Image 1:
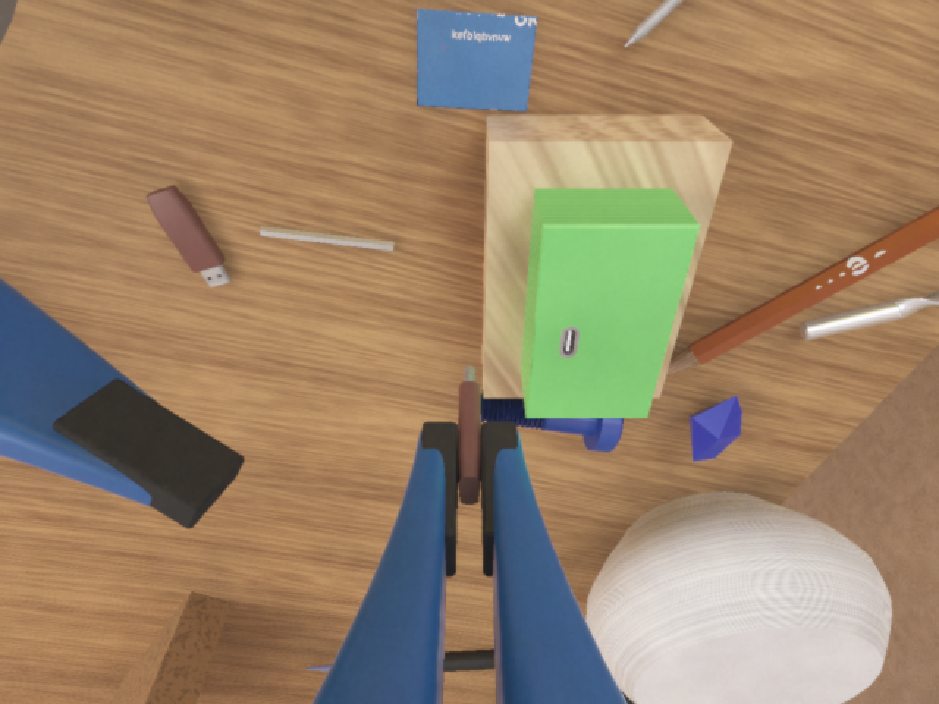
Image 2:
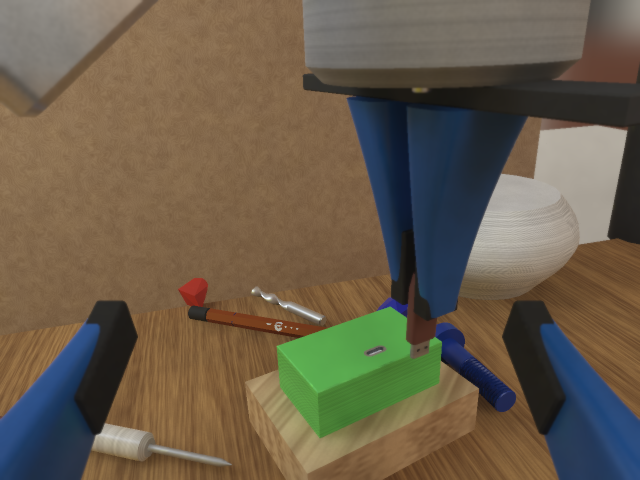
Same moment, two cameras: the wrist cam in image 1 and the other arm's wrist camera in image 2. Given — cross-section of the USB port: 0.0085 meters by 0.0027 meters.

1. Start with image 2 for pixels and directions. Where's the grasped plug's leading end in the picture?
(419, 354)

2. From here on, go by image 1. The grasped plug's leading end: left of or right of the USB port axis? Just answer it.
Left

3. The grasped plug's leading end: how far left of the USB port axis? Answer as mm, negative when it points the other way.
26.5

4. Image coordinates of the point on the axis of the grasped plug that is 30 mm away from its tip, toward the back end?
(469, 475)

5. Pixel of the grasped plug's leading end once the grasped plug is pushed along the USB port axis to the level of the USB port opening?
(469, 344)

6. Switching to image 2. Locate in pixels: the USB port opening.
(375, 351)

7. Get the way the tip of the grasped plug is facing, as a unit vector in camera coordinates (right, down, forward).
[0.01, 0.93, 0.36]

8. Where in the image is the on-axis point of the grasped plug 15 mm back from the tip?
(422, 319)

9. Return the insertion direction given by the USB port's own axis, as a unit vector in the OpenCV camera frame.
[0.04, 0.93, 0.38]

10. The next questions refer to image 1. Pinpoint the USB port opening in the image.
(569, 342)

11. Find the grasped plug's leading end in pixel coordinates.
(469, 377)

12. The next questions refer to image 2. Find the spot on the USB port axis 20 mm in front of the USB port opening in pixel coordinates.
(375, 309)

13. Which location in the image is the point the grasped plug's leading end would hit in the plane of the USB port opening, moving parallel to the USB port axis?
(417, 385)

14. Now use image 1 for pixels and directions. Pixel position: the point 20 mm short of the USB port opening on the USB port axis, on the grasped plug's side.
(581, 393)

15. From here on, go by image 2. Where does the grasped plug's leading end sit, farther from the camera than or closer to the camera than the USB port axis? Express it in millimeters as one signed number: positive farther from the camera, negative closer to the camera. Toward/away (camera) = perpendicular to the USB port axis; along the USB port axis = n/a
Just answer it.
-20.4

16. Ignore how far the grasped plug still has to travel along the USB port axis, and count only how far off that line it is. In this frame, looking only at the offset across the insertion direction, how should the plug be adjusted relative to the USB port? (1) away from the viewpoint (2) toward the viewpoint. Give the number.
1
